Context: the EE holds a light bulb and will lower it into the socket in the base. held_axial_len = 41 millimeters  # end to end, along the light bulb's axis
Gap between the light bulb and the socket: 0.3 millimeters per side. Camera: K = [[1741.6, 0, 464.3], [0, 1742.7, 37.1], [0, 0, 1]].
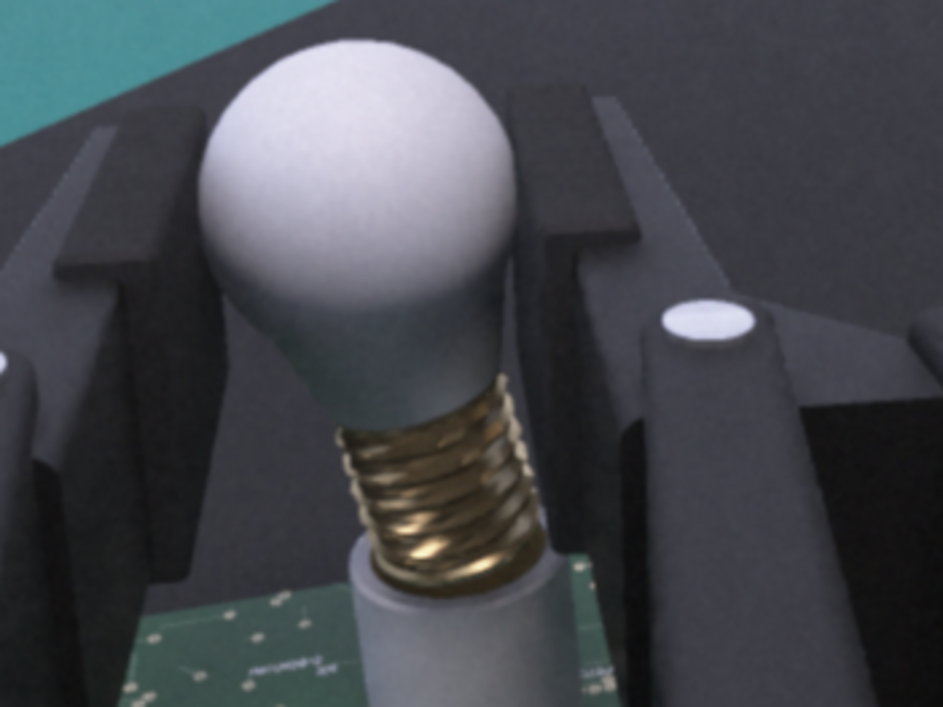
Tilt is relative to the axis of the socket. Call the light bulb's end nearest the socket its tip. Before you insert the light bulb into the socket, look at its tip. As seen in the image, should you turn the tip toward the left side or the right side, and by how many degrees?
The left side, 8 degrees

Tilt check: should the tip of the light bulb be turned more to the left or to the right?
left

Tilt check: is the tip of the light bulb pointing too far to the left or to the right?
right

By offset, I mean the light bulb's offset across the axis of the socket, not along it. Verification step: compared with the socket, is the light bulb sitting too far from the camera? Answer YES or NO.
NO

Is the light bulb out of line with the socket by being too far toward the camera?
Yes
